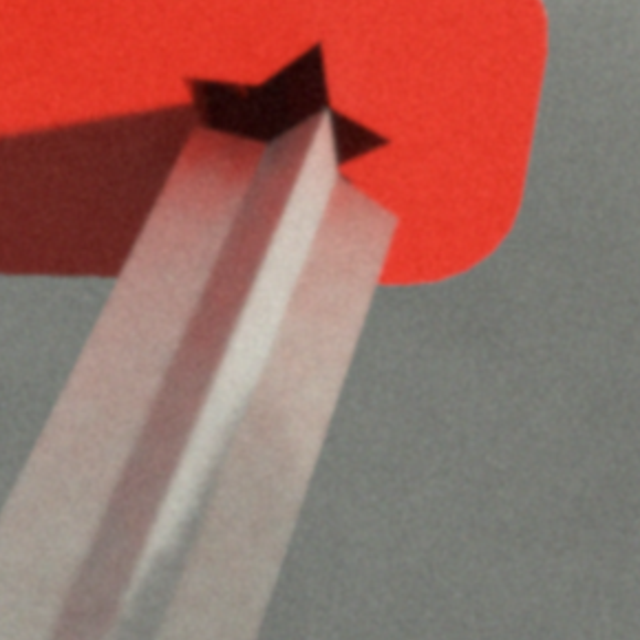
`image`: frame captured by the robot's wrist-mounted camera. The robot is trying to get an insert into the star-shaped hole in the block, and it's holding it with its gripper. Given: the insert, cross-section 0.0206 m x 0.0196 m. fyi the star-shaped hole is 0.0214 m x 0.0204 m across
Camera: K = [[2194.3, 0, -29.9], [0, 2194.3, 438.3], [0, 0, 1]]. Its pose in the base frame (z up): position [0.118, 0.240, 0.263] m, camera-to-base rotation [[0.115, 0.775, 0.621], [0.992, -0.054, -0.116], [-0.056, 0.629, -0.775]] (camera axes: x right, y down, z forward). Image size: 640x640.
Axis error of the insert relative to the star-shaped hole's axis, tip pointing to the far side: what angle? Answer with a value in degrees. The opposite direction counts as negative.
3
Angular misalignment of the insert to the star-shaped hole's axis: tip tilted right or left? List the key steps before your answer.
Tip at (285, 193)
50 mm back along its center line: (146, 526)
If it were straight, that would be at (321, 549)
The difference has a component of 172.5 px left
At about 13.14 px/mm, that's 172.5 / 13.14 = 13.1 mm
Its rear end leans asin(13.1 / 50) = 15° that way, so its tip points right
So: right
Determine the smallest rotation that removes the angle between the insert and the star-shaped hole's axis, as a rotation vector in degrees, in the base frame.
[-15, 2, 0]
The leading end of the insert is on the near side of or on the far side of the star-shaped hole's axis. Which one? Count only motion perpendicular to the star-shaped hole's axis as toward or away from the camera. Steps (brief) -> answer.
Tip at (285, 193), star-shaped hole at (274, 139)
Gap along the axis ≈ 4.1 mm
Pushed straight in, it lands at (283, 169)
Its miss has a component of 31.0 px to the far side
Scale that way ≈ 9.02 px/mm
Offset = 31.0 / 9.02 = 3.4 mm
So: far side
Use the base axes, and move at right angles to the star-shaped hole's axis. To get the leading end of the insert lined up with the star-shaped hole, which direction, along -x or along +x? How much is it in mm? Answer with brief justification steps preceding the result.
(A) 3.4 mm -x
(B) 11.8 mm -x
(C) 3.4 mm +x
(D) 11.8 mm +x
Move right ≈ -0.6 mm, along [-0.06, 1.00, 0.00]
Move to the far side ≈ -3.4 mm, along [1.00, 0.06, 0.00]
x: -0.6 × -0.06 + -3.4 × 1.0 = -3.4 mm
So: A
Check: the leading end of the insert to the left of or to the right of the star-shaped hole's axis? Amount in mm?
right, 0.6 mm
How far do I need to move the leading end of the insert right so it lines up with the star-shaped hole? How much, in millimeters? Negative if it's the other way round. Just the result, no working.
-0.6
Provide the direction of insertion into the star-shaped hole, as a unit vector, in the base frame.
[0.00, 0.00, -1.00]
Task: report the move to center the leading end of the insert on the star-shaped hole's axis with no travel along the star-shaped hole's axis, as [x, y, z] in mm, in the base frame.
[-3.4, -0.8, 0.0]
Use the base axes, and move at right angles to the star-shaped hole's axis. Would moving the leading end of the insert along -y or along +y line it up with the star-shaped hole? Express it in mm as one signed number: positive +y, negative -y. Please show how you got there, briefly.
Move right ≈ -0.6 mm, along [-0.06, 1.00, 0.00]
Move to the far side ≈ -3.4 mm, along [1.00, 0.06, 0.00]
y: -0.6 × 1.0 + -3.4 × 0.06 = -0.8 mm
So: -0.8
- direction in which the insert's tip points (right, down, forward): [0.32, -0.60, 0.74]
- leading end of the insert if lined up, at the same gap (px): (276, 162)
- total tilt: 15°
